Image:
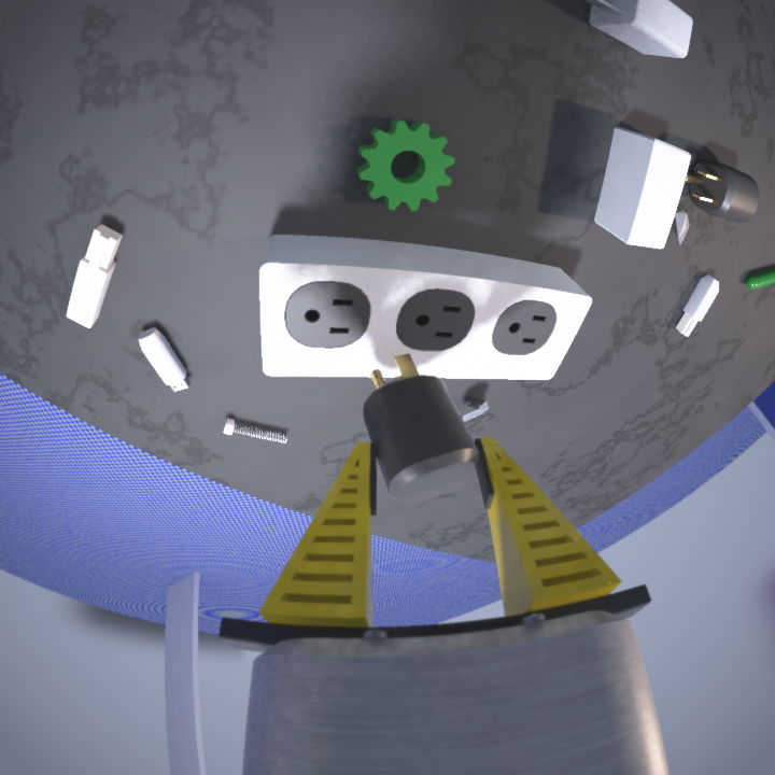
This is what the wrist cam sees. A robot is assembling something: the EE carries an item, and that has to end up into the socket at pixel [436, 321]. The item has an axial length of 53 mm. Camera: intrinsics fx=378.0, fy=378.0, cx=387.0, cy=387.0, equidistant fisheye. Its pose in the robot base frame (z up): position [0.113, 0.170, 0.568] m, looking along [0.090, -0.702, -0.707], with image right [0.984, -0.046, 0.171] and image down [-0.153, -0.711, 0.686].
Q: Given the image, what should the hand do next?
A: Swing the item's rear end 5° left and 10° towards the camera, pivoting on its leading end. Roll it 12° clockwise, as seen from its rear end. Move the item 24.6 mm right and 8.1 mm towards the camera. Then push it straight in.

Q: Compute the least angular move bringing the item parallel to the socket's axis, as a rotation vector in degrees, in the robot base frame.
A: [-8, -8, 0]

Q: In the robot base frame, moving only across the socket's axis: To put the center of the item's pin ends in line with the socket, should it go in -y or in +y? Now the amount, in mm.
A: +y, 14.4 mm

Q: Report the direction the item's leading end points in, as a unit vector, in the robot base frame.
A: [-0.13, 0.13, -0.98]

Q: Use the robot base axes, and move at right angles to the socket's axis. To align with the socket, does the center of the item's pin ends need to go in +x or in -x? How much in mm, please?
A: +x, 21.5 mm

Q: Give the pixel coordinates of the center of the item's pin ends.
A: [389, 369]

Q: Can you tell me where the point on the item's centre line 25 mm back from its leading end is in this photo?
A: [409, 418]

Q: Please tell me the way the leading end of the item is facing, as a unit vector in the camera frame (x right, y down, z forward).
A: [-0.30, -0.75, 0.59]

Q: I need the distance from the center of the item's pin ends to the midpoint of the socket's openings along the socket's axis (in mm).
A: 8.2 mm

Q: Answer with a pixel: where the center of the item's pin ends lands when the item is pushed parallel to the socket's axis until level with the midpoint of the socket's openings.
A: [385, 356]
